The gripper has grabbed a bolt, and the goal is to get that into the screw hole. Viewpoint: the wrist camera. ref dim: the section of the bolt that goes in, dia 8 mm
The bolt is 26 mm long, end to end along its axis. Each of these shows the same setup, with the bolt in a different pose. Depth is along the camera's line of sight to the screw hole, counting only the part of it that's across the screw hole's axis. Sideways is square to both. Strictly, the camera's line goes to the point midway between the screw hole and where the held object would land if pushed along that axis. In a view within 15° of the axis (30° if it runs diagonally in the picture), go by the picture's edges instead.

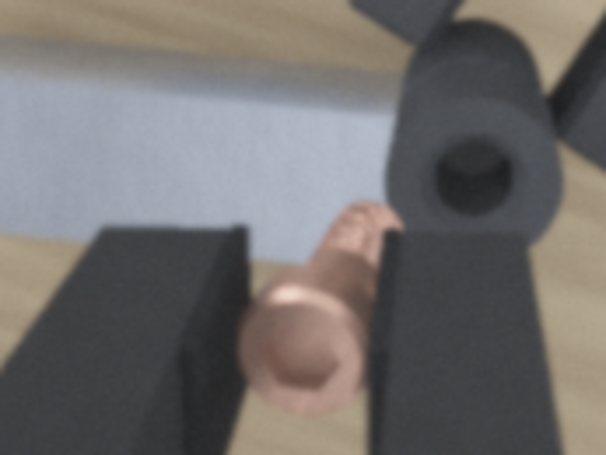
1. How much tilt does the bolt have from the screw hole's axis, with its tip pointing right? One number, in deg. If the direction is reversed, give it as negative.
8
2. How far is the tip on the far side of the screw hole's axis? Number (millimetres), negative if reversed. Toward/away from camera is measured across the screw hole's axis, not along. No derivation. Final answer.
5.0
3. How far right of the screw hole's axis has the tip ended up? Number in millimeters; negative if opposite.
-11.1
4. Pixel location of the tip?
(369, 231)
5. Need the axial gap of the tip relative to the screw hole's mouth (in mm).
4.8 mm

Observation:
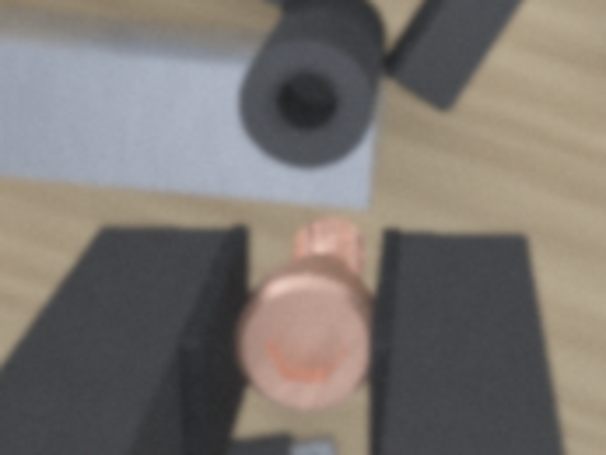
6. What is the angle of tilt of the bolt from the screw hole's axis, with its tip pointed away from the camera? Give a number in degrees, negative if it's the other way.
8
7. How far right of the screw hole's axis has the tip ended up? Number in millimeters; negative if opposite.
8.4
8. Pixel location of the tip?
(330, 249)
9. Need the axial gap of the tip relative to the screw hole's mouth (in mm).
44.4 mm

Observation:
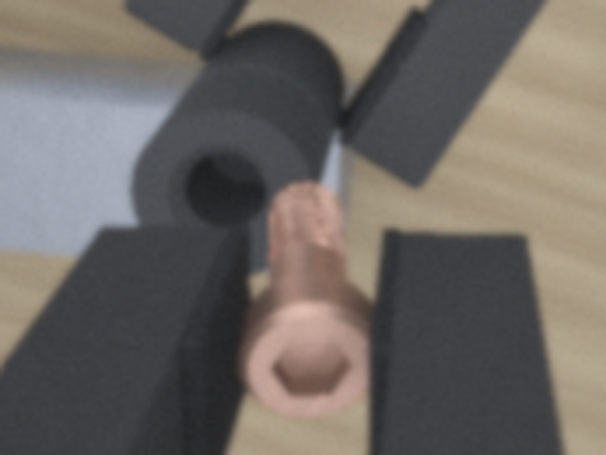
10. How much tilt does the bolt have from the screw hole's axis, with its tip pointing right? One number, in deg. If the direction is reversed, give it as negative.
-10
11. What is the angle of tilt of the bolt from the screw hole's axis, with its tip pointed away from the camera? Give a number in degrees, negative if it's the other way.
-3
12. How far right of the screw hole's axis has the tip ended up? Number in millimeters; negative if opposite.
9.2
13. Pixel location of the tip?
(306, 211)
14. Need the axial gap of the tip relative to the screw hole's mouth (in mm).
2.9 mm

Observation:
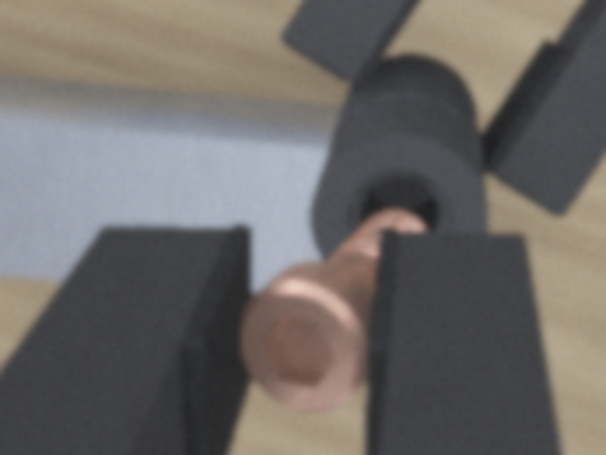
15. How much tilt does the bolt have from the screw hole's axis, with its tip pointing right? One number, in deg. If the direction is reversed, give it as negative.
17
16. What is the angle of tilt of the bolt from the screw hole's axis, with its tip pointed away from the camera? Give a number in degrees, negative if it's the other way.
0
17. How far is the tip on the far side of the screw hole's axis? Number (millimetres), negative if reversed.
0.3
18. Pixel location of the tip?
(397, 242)
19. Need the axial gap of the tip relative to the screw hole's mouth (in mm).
5.4 mm

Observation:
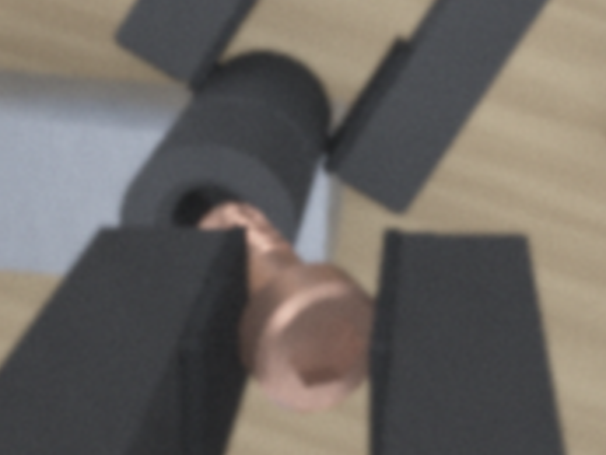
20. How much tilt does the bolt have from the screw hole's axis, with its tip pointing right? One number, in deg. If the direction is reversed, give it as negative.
-26
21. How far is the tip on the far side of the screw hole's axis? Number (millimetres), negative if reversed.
-4.1
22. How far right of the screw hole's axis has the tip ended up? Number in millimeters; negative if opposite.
2.7
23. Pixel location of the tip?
(230, 236)
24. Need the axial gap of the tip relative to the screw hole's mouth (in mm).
7.3 mm

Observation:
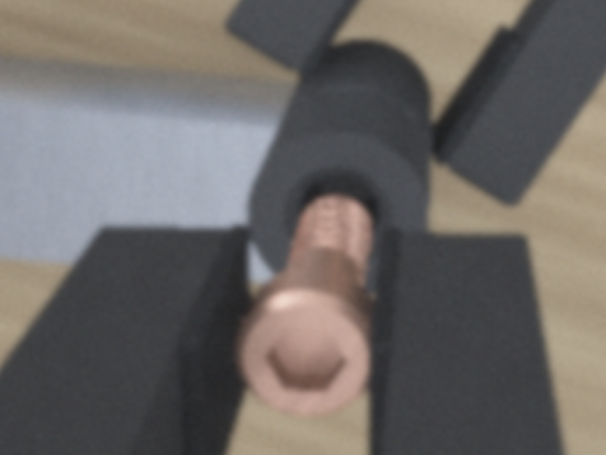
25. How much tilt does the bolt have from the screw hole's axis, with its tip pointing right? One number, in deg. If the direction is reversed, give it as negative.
0
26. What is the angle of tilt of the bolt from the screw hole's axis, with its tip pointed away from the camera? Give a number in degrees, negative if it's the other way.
0
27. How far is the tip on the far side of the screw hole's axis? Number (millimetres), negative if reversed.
0.0
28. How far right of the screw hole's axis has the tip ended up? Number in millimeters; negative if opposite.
0.0
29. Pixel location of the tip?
(336, 227)
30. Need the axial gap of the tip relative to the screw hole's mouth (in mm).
2.4 mm

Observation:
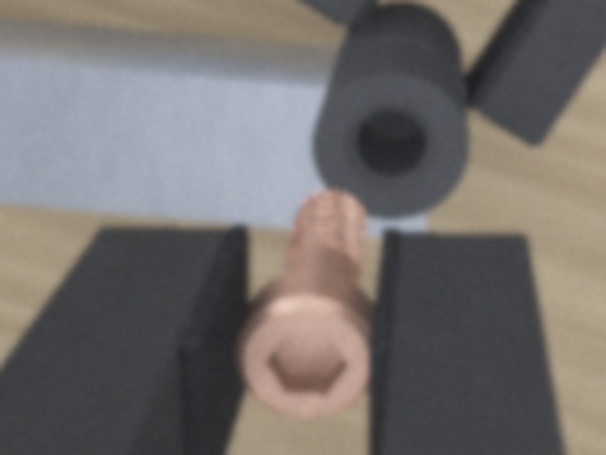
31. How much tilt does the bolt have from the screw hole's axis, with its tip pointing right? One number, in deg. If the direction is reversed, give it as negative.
-1
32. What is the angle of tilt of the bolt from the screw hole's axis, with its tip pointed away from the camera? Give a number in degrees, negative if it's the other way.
-2
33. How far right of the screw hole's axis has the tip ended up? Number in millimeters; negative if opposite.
-5.5
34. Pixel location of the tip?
(331, 220)
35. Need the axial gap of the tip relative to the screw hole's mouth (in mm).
21.7 mm

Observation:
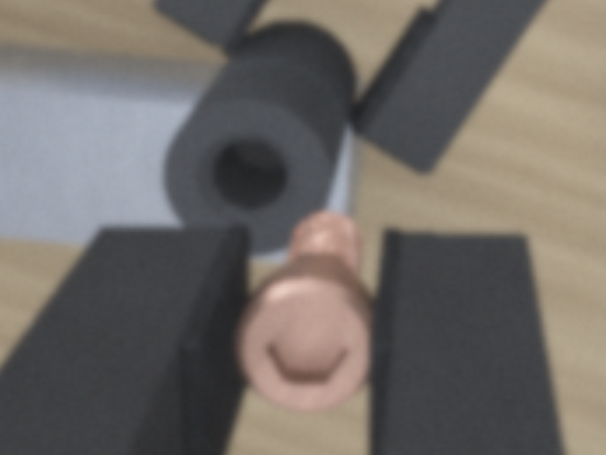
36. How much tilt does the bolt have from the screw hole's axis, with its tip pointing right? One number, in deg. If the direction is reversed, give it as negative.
0
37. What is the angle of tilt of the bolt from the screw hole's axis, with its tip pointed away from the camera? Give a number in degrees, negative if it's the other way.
7
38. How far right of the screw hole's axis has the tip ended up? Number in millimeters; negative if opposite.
11.2
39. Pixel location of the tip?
(327, 244)
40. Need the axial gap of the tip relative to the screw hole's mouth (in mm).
12.5 mm
